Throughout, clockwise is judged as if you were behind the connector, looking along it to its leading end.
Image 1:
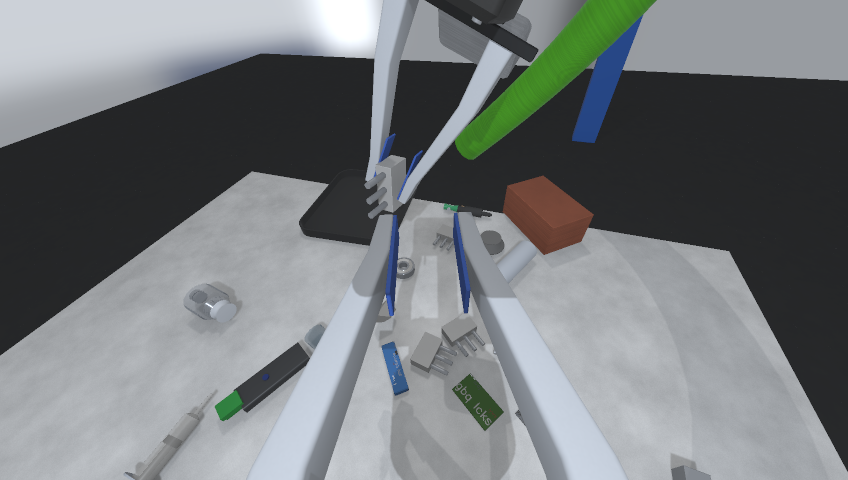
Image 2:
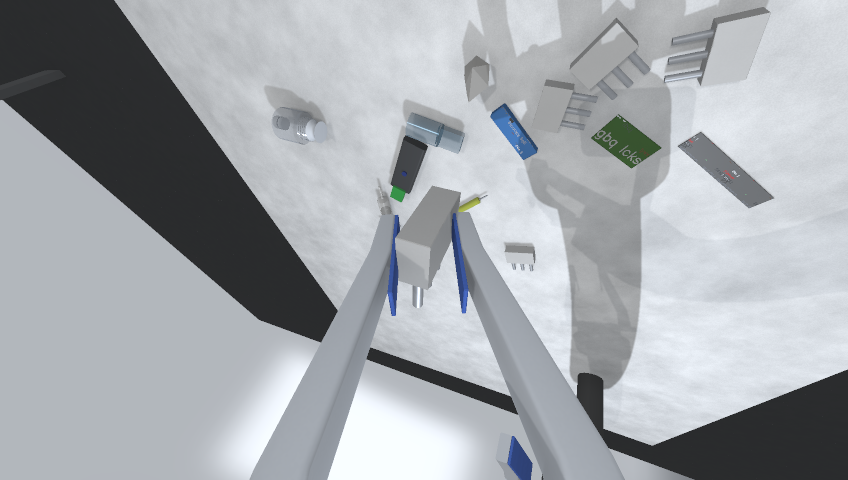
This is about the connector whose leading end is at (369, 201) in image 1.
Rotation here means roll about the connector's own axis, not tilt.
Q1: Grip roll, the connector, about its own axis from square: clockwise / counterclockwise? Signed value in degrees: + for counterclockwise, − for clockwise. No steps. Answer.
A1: -22

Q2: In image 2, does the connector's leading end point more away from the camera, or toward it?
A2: away

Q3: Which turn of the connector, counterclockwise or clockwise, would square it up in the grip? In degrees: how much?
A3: 22° counterclockwise
